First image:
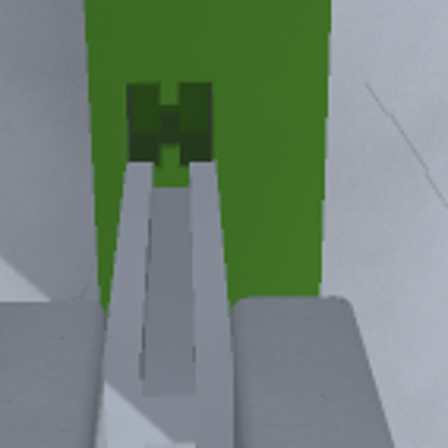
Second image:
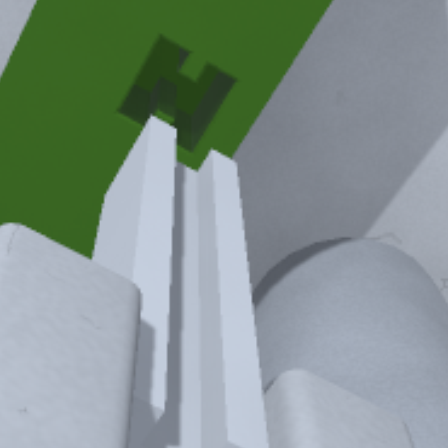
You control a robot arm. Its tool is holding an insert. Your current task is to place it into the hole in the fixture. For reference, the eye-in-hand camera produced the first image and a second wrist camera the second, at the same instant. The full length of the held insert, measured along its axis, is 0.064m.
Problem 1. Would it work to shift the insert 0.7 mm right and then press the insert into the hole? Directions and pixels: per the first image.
Not yet. That move goes the wrong way. Move the insert 0.7 mm left. Then slide it straight in.
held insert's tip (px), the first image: (171, 204)
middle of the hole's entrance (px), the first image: (169, 125)
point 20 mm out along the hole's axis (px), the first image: (168, 161)
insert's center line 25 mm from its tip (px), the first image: (171, 270)
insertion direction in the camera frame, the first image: [0.01, -0.45, 0.89]
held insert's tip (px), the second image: (169, 179)
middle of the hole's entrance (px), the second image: (176, 97)
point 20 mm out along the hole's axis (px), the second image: (174, 136)
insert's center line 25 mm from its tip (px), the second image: (165, 261)
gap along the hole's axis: 39.4 mm
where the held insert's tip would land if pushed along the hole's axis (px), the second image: (174, 93)
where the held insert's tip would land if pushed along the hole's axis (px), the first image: (172, 127)

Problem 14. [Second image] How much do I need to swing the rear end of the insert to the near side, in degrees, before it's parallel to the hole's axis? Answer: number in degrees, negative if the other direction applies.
0
